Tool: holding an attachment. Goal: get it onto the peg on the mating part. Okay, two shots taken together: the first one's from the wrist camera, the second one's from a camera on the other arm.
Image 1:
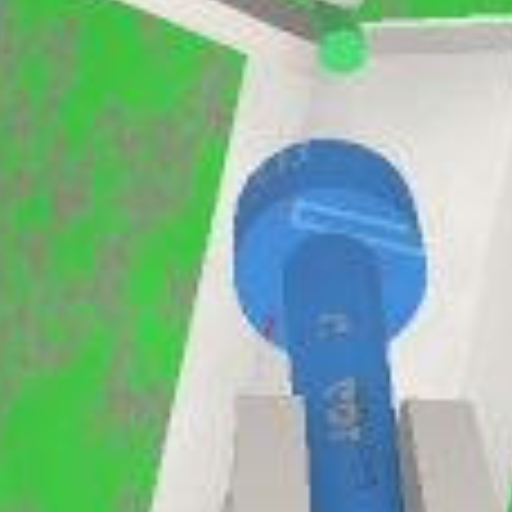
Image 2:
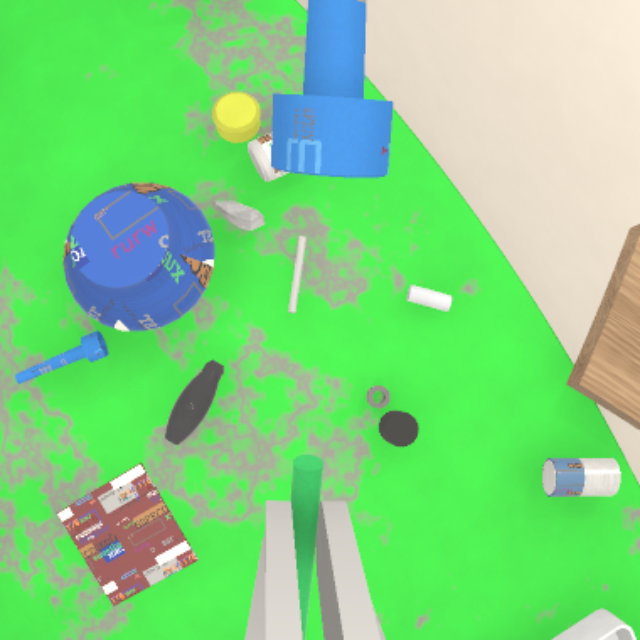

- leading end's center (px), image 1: [325, 221]
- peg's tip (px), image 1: [342, 52]
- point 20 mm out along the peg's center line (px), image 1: [352, 111]
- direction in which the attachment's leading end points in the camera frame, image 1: [0.04, -0.53, 0.85]
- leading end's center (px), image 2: [329, 169]
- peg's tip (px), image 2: [308, 462]
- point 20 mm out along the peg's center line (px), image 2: [315, 369]
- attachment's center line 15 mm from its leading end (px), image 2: [334, 75]
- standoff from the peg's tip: 57 mm
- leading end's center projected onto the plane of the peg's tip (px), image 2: [307, 478]
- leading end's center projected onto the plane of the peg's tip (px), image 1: [304, 28]
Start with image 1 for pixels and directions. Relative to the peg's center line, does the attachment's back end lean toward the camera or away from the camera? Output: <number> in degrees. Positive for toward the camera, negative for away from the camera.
0
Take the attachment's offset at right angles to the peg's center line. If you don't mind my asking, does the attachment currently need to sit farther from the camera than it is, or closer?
farther
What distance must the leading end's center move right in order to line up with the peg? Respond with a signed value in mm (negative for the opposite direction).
+4
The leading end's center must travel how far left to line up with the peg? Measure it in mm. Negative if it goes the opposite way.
-4
